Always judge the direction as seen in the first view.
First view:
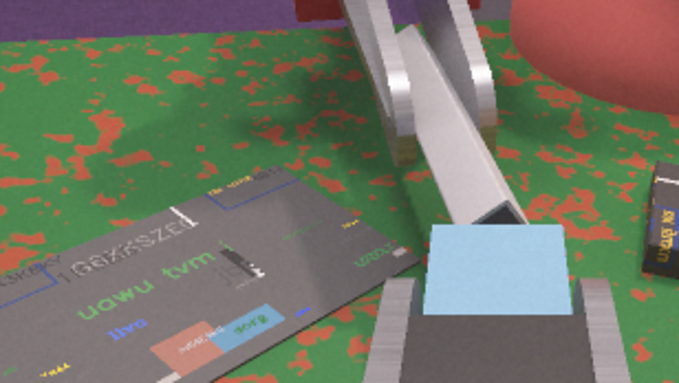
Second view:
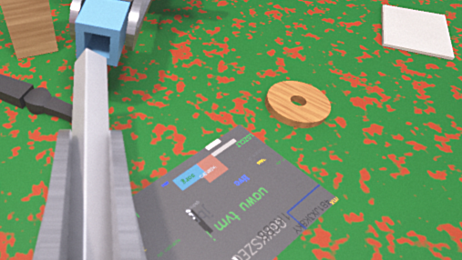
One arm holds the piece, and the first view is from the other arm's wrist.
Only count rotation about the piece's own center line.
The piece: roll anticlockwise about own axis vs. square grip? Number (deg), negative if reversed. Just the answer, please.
+32
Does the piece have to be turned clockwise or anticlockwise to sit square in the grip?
Clockwise
